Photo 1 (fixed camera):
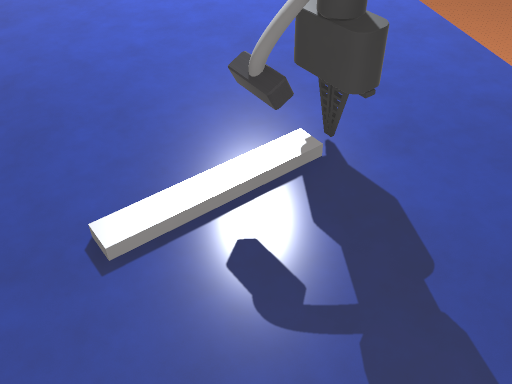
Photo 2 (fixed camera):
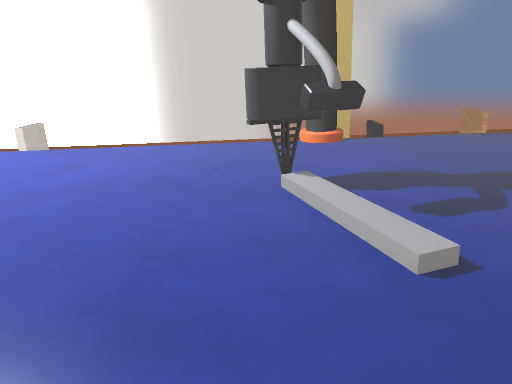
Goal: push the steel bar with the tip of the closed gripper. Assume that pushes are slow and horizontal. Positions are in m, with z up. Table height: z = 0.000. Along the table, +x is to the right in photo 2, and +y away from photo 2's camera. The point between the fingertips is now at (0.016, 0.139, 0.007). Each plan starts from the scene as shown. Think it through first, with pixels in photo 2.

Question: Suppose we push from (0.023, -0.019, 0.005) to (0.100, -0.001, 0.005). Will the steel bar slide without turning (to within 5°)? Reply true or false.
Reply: Center of mass: (346, 207)
Path: (305, 217) to (379, 208)
Looking along the push, its line passes 0.005 m right of the center of mass.
Pushing on the right turns it counterclockwise.
Answer: false

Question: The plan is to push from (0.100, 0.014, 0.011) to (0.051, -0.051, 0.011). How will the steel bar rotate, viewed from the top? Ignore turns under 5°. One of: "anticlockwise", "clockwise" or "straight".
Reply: Center of mass: (346, 207)
Path: (375, 198) to (340, 223)
Looking along the push, its line passes 0.017 m left of the center of mass.
Pushing on the left turns it clockwise.
Answer: clockwise

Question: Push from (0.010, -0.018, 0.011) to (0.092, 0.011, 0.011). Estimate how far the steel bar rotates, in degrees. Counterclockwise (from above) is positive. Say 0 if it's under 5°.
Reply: Center of mass: (346, 207)
Path: (291, 212) to (368, 199)
Looking along the push, its line passes 0.005 m left of the center of mass.
Pushing on the left turns it clockwise.
Answer: -22
